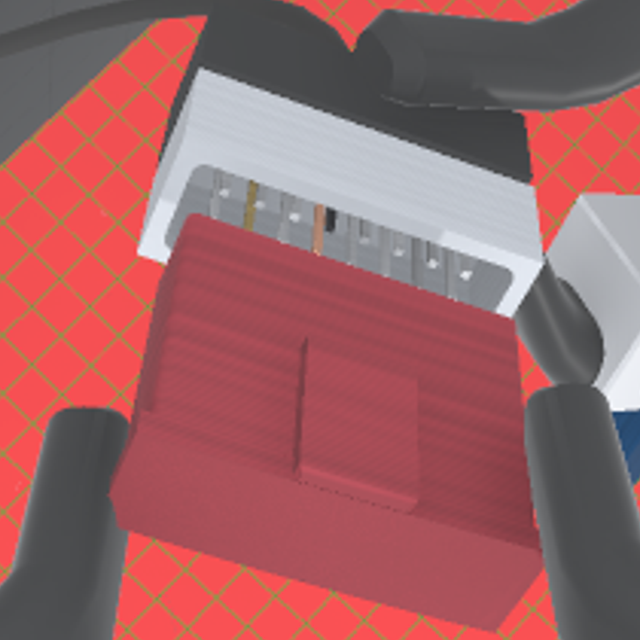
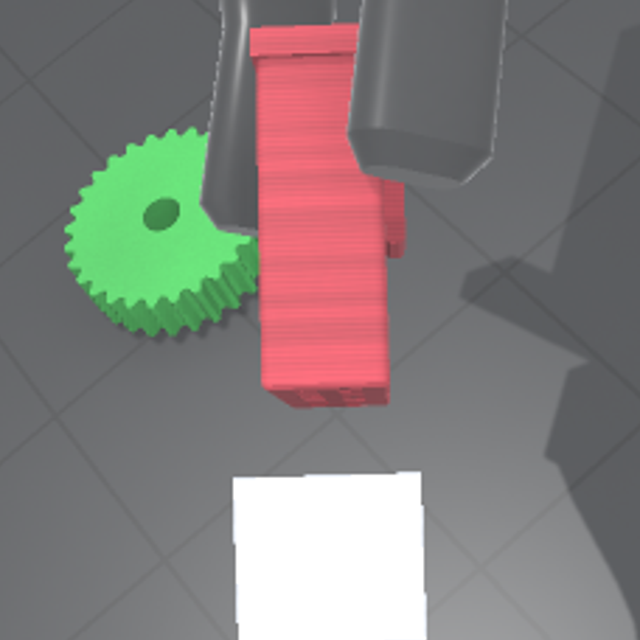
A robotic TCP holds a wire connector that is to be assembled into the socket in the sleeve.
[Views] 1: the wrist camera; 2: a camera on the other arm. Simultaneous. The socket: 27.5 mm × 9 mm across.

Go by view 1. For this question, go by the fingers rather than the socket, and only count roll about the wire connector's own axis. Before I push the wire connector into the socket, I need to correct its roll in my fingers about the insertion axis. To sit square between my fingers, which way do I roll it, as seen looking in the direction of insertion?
Counterclockwise
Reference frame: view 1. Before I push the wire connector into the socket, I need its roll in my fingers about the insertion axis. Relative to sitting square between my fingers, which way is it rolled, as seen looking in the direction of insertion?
Clockwise
